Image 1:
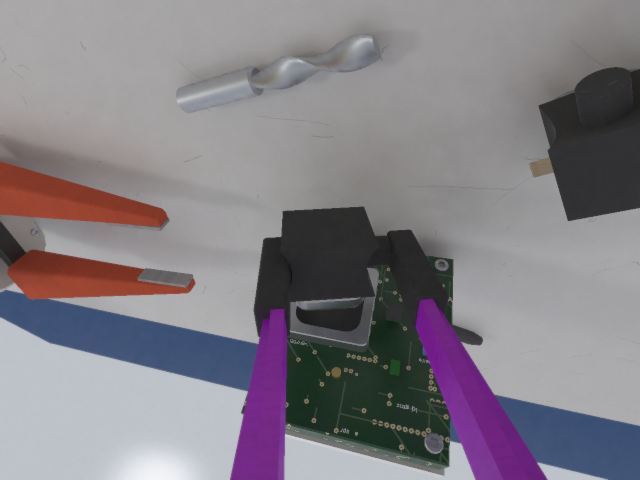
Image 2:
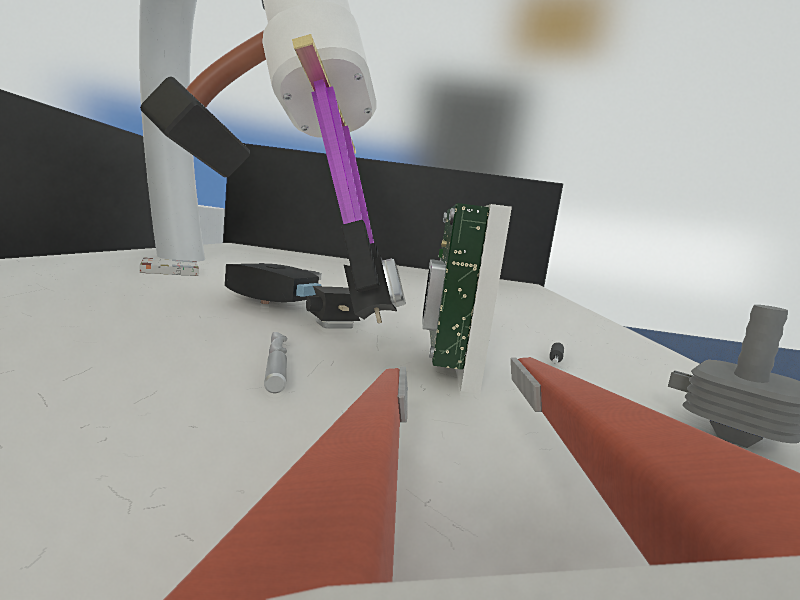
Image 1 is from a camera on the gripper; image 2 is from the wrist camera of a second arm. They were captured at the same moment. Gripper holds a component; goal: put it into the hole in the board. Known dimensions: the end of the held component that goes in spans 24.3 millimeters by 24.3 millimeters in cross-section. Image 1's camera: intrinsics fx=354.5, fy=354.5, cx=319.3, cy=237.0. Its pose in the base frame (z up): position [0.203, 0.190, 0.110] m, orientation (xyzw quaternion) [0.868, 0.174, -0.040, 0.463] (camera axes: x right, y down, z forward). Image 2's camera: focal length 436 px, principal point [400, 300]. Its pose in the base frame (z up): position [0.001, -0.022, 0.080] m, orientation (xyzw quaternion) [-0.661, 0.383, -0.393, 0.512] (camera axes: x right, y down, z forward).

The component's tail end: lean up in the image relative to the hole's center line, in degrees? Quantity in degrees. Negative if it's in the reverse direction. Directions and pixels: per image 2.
-22
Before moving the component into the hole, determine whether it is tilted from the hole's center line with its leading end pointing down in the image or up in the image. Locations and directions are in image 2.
Up
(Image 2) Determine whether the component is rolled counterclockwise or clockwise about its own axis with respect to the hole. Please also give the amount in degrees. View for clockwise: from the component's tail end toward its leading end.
18° counterclockwise
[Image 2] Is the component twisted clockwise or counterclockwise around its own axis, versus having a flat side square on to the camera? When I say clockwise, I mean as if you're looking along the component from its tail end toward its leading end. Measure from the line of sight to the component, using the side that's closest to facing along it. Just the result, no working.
Counterclockwise
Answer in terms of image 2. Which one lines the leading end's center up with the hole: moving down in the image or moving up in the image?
Down
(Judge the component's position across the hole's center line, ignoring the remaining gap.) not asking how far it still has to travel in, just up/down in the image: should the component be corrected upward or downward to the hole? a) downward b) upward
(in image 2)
a
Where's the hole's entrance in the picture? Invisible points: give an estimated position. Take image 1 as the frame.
[331, 297]
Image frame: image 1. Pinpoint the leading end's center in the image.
[327, 288]
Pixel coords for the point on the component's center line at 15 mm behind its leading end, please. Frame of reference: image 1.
[327, 255]
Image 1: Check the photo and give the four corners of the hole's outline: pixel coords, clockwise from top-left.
[308, 266], [368, 275], [358, 334], [292, 321]
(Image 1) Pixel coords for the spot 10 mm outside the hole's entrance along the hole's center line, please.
[330, 286]
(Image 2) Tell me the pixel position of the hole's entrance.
[426, 292]
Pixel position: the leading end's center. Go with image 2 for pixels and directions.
[400, 281]
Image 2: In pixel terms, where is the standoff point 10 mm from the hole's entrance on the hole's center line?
[408, 290]
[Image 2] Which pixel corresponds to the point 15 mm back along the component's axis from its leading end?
[374, 288]
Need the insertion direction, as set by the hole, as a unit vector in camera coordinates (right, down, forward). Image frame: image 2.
[0.99, 0.13, -0.03]
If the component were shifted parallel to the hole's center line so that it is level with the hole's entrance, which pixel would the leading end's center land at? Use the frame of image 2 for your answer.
[427, 285]
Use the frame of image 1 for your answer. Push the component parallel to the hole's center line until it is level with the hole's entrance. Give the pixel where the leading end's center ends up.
[330, 306]
